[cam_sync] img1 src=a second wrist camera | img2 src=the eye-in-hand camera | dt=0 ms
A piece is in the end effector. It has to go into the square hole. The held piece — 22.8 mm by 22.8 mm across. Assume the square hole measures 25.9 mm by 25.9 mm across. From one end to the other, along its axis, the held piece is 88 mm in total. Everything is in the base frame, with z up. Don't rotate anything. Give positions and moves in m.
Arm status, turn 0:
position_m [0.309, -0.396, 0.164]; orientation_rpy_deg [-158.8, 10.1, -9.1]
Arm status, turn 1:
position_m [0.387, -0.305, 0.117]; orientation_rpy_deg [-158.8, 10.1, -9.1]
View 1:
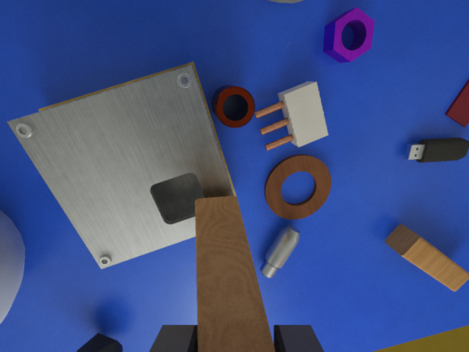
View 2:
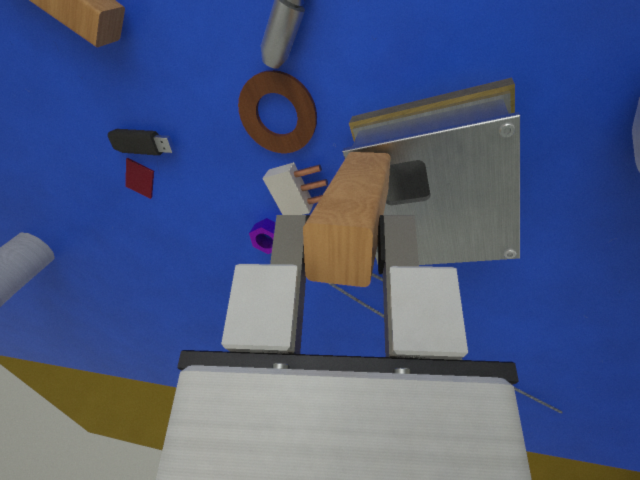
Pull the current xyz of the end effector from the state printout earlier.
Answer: [0.387, -0.305, 0.117]
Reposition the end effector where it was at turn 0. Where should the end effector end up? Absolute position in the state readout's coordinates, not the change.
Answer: [0.309, -0.396, 0.164]
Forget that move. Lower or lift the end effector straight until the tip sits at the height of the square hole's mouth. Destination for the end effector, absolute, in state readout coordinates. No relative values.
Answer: [0.387, -0.305, 0.112]
